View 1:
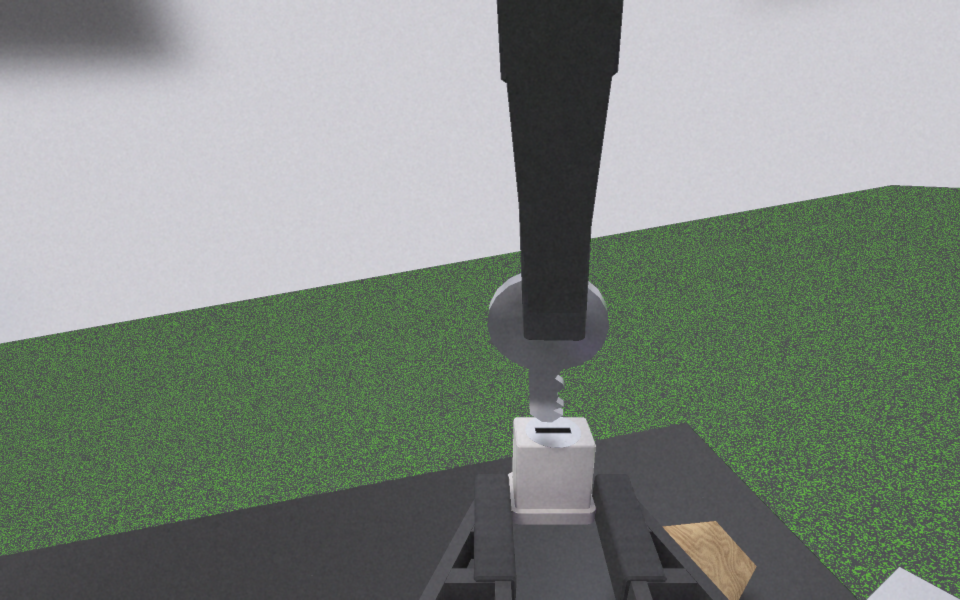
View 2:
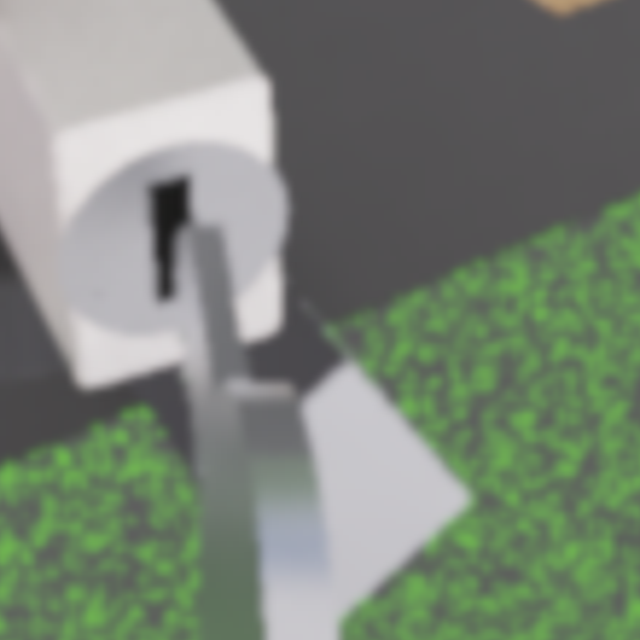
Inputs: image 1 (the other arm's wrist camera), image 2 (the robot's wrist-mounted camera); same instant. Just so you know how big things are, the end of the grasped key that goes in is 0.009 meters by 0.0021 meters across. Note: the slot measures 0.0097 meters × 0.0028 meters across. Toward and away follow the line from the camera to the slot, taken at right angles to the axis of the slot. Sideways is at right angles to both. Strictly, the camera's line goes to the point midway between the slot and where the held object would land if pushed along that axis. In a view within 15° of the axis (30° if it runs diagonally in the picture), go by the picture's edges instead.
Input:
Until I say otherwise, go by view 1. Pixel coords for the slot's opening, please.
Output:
[553, 430]
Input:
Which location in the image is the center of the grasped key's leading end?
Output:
[547, 419]
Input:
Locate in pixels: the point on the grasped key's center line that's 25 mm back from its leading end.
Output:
[547, 348]
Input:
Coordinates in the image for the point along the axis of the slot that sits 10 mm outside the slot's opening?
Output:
[554, 398]
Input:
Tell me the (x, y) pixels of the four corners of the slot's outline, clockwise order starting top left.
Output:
[534, 427], [570, 427], [571, 433], [535, 433]
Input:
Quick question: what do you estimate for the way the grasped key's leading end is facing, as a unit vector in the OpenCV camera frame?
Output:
[0.08, 0.82, 0.57]
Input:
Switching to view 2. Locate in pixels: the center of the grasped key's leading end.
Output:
[194, 254]
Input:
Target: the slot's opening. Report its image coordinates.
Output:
[172, 239]
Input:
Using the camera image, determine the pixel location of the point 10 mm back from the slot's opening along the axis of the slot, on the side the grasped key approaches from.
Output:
[236, 349]
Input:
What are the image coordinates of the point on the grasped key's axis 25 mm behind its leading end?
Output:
[243, 558]
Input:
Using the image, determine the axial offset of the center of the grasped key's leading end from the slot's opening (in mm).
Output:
4 mm
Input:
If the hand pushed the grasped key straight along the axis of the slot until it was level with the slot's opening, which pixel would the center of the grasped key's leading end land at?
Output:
[172, 216]
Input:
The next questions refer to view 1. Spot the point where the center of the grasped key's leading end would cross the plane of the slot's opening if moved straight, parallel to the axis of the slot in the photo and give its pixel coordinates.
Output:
[546, 430]
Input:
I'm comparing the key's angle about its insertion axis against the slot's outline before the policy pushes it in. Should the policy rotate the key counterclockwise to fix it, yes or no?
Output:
Yes.
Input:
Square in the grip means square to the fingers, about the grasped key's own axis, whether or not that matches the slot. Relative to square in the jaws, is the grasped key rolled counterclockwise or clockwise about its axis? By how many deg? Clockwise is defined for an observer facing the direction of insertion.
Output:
0 deg
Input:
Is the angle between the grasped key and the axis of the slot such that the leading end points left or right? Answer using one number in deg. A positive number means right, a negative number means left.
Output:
2
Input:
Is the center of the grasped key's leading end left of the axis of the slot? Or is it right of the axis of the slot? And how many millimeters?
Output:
left, 2 mm
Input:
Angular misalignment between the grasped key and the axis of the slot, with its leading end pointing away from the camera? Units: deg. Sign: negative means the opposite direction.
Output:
16
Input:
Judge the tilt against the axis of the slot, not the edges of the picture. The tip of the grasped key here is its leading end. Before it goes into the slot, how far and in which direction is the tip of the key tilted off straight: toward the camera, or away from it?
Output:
16° away from the camera
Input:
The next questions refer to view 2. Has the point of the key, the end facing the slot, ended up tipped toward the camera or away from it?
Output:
Away from it
